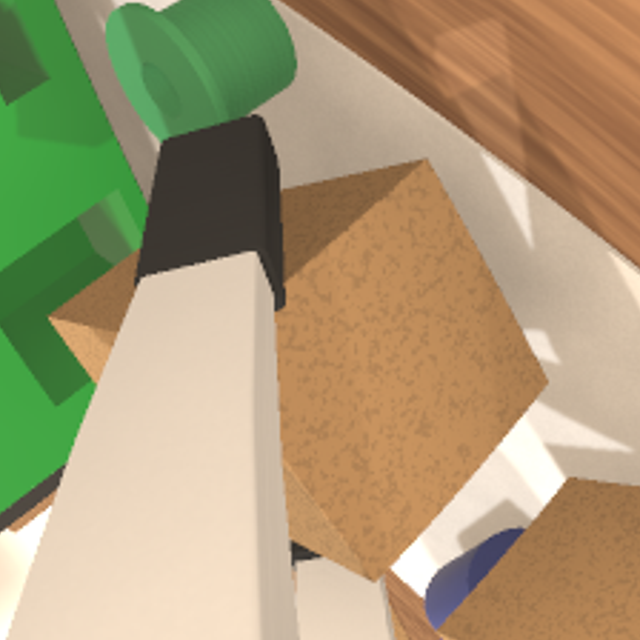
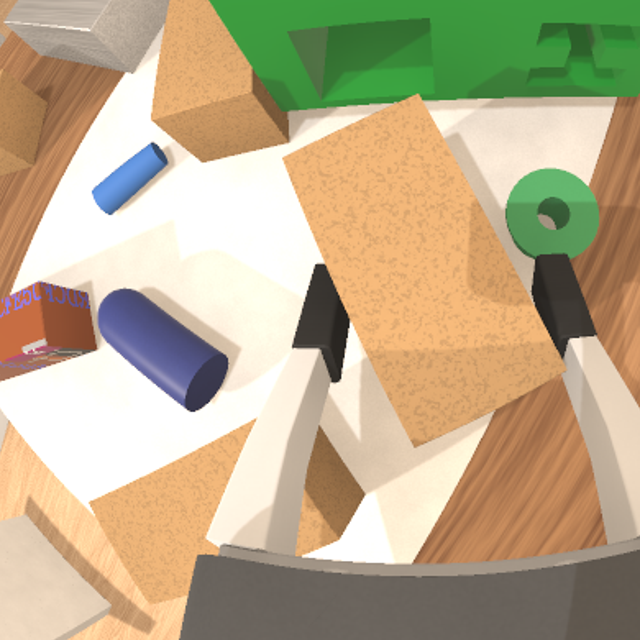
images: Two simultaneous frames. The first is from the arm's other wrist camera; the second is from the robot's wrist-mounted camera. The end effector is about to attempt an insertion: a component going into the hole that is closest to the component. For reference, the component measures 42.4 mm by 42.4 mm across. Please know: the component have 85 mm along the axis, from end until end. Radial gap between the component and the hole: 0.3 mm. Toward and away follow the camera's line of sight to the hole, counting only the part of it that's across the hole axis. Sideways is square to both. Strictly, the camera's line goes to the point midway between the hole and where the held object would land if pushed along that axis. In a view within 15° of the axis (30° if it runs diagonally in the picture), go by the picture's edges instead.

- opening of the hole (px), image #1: (84, 302)
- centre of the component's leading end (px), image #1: (173, 336)
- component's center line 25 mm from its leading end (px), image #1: (219, 344)
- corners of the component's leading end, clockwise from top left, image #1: (46, 316), (191, 208), (285, 350), (156, 462)
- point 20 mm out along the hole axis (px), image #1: (123, 334)
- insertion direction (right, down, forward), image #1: [-0.61, -0.24, 0.75]
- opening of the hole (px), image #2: (367, 64)
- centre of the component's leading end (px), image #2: (362, 152)
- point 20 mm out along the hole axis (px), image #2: (366, 116)
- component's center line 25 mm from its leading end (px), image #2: (394, 220)
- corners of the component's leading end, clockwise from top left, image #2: (281, 157), (418, 93), (423, 149), (319, 199)
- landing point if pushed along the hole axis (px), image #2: (364, 78)
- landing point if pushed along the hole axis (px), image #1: (114, 290)
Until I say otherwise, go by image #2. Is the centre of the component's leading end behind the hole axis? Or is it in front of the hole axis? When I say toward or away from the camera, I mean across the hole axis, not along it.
behind
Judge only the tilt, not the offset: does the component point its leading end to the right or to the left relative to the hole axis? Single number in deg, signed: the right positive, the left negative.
-24
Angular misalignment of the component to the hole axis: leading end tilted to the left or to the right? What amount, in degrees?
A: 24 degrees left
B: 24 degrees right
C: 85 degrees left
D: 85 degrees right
A
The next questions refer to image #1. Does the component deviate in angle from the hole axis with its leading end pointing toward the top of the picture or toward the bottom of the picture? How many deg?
9 degrees down
